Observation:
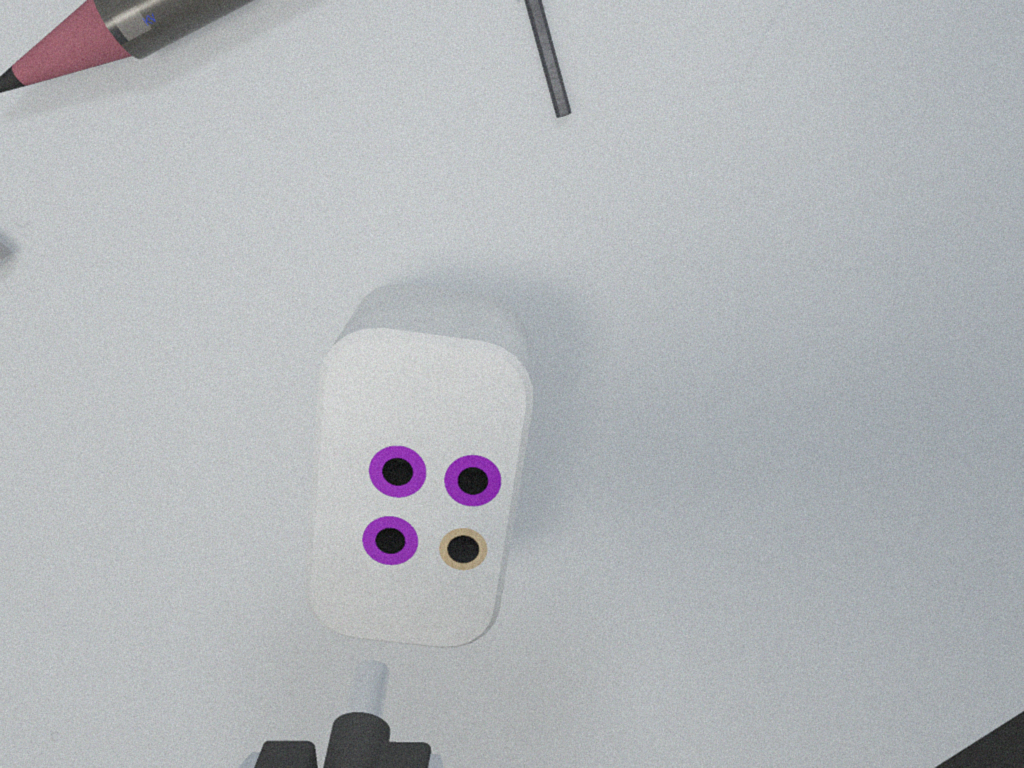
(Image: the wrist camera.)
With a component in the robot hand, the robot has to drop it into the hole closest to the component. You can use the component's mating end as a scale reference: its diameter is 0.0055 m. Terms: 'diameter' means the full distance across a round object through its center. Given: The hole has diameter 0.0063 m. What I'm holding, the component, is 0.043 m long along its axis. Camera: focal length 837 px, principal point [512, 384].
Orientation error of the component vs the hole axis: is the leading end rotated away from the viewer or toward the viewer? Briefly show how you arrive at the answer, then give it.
If it were straight, the component would be seen about 39° from end-on
It's seen about 54° from end-on
Its back end leans 54 - 39 = 15° away from the viewer, so its leading end points toward the viewer
Final answer: Toward
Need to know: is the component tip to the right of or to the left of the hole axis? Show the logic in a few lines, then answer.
Leading end at [373, 666], hole at [390, 540]
Gap along the axis ≈ 41.1 mm
Pushed straight in, it lands at [401, 535]
Its miss has a component of 9.7 px to the right
Scale that way ≈ 4.9 px/mm
Offset = 9.7 / 4.9 = 2.0 mm
Final answer: Right
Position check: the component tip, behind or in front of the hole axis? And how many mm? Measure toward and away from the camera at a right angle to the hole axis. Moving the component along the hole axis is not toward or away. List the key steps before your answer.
Leading end at [373, 666], hole at [390, 540]
Gap along the axis ≈ 41.1 mm
Pushed straight in, it lands at [401, 535]
Its miss has a component of 7.7 px toward the viewer
Scale that way ≈ 4.29 px/mm
Offset = 7.7 / 4.29 = 1.8 mm
Final answer: 1.8 mm in front
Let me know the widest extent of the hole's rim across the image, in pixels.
31
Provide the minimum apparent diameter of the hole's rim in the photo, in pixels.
26
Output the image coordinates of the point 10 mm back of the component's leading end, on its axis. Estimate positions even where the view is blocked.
[362, 723]
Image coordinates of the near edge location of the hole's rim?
[393, 527]
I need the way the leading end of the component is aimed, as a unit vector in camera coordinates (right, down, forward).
[0.02, -0.57, 0.82]
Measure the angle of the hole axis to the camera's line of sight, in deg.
31
